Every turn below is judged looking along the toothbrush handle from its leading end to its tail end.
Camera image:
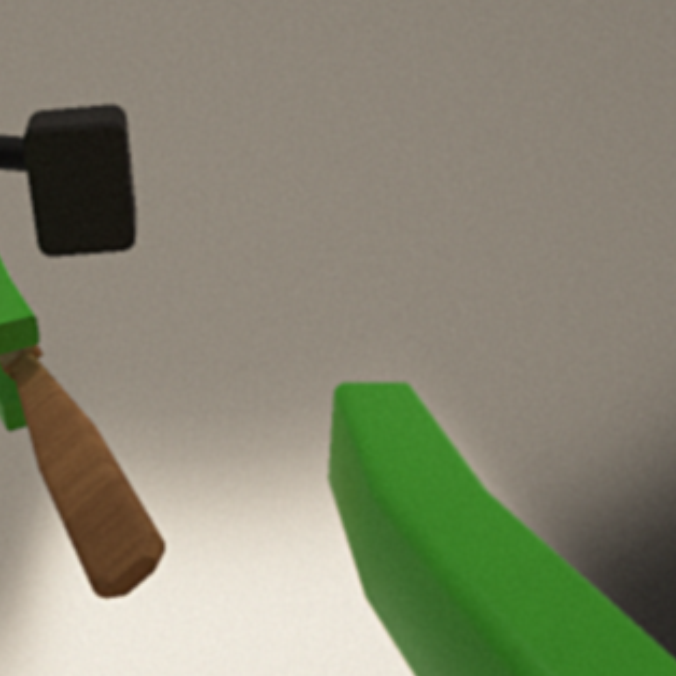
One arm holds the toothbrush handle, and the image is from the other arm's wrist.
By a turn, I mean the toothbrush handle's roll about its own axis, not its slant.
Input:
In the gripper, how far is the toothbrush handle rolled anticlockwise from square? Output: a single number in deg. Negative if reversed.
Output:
31
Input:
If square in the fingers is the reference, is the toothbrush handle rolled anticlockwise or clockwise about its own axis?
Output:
anticlockwise
